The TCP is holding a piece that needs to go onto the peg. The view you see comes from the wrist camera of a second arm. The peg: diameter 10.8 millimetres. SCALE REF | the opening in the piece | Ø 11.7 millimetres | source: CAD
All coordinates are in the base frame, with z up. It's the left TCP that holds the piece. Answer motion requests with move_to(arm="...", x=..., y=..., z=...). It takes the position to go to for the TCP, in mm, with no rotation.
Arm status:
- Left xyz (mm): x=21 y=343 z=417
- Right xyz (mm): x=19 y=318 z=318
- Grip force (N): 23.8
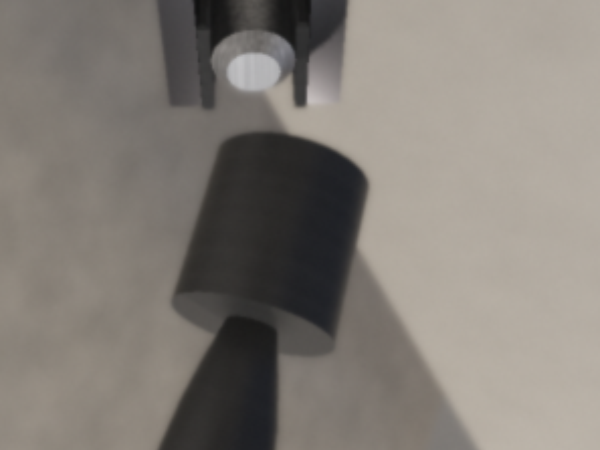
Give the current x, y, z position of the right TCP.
x=19 y=318 z=318

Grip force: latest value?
23.8 N
